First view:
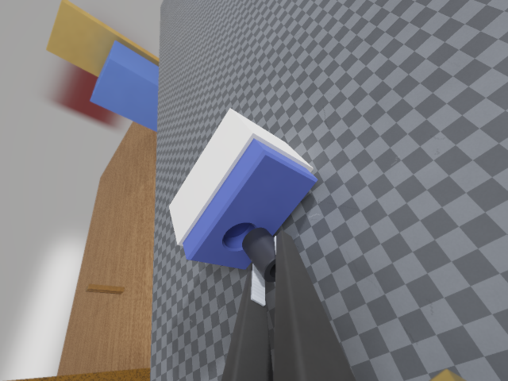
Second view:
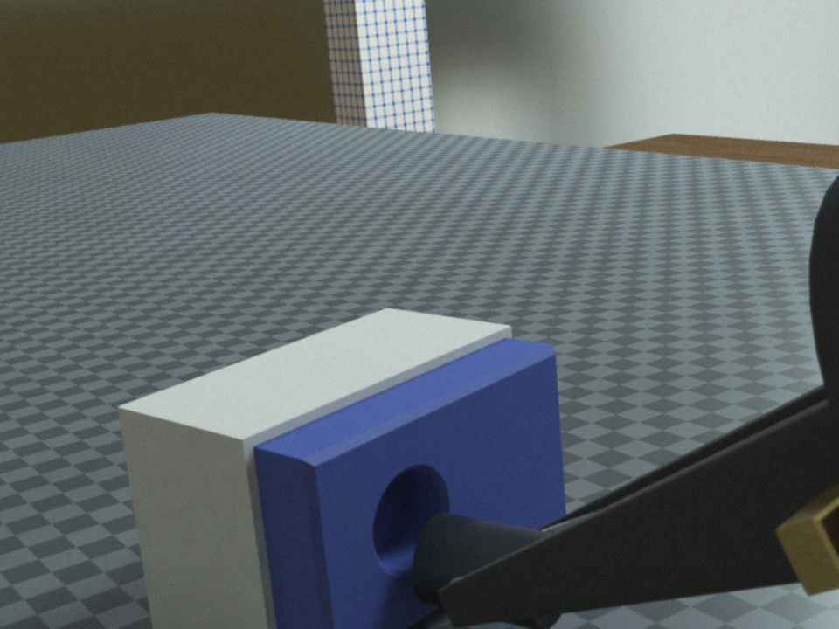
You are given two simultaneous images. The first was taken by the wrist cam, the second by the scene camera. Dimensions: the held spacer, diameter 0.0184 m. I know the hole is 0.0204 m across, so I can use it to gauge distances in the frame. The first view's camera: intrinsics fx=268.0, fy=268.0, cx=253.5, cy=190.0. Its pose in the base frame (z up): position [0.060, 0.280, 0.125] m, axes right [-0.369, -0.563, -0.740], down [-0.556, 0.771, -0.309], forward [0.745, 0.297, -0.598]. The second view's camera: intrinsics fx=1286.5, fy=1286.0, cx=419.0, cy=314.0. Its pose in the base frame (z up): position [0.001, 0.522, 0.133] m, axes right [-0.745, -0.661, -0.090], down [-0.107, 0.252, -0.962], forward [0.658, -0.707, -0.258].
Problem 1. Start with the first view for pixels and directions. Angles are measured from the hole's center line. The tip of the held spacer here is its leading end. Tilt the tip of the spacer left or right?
Right
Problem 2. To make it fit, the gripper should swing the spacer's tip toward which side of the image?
Right
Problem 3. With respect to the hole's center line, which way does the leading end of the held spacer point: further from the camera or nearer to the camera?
Further
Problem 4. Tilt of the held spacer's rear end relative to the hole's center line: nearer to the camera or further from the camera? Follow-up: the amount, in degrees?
Nearer, 5 deg
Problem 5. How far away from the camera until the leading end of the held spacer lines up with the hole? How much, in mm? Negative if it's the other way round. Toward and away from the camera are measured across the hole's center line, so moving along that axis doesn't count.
-5.4
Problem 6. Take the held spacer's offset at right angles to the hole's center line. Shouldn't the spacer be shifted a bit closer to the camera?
Yes
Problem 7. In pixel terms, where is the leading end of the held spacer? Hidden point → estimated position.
(255,240)
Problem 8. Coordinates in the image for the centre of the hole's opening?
(240,237)
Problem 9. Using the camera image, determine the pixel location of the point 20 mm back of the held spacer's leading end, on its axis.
(273,262)
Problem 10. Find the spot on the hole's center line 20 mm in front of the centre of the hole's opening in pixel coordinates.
(253,263)
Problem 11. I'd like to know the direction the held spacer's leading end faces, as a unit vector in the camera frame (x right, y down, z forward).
[-0.46, -0.44, 0.78]
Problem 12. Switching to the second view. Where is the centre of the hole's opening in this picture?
(412,521)
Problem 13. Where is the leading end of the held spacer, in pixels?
(437,558)
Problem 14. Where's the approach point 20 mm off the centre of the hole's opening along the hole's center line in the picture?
(491,543)
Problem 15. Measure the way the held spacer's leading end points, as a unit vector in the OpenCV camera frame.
[-0.84, -0.08, 0.54]
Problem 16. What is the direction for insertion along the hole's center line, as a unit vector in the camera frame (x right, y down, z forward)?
[-0.75, -0.11, 0.66]
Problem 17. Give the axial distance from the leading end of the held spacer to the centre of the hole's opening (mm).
3.1 mm
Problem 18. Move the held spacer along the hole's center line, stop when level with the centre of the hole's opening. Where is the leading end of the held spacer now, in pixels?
(425,555)
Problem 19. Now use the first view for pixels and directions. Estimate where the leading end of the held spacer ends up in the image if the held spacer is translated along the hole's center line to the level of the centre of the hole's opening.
(254,236)
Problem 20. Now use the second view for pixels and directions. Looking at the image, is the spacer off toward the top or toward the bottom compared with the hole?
It's off toward the bottom of the image.
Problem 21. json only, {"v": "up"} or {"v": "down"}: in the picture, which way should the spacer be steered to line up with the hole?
{"v": "up"}
